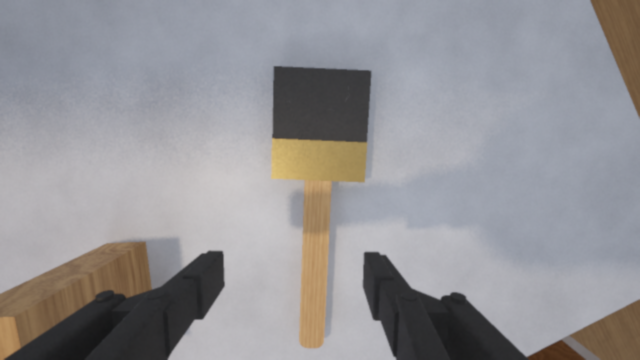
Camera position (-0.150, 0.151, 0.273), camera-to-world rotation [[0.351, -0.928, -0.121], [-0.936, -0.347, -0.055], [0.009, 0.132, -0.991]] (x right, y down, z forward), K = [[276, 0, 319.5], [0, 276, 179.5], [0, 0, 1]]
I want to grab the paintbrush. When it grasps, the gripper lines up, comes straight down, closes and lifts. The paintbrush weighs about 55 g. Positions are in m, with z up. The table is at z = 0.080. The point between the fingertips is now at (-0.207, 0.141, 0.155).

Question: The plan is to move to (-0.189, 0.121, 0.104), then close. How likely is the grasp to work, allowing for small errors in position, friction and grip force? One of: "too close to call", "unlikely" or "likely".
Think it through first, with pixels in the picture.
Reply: Open fingertips: (290, 217) and (389, 218)
Their height above the table: 0.024 m
Way in: clear.
Between the pads: nothing. They close 0.012 m short of it.
Answer: unlikely

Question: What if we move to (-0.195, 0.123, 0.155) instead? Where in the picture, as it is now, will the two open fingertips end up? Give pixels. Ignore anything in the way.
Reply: (271, 259) and (410, 260)

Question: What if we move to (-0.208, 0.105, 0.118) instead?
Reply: (304, 263) and (409, 264)

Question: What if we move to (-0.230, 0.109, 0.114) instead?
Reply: (285, 289) and (386, 290)
